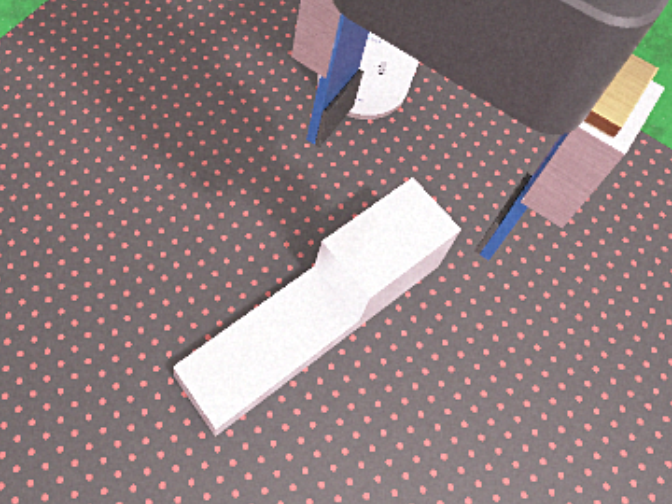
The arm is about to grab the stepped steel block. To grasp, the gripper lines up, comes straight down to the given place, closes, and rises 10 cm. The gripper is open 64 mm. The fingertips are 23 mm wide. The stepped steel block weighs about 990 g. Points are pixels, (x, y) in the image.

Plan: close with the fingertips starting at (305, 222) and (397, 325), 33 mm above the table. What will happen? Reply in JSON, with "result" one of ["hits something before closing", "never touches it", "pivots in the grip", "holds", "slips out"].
{"result": "holds"}
